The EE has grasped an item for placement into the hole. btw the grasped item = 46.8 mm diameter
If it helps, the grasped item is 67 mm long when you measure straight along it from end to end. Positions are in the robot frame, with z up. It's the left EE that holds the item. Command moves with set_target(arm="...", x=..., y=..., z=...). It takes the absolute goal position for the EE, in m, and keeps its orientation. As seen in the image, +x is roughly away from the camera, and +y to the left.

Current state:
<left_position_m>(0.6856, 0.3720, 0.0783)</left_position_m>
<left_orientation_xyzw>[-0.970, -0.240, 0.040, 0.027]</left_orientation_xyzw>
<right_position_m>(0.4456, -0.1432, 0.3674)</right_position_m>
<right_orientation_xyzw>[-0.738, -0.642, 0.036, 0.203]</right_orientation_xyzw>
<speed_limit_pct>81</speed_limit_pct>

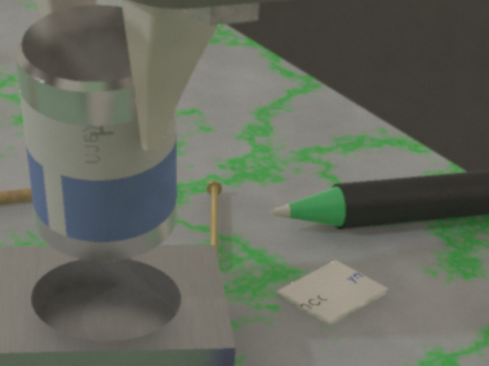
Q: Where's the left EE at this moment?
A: (0.6856, 0.3720, 0.0783)
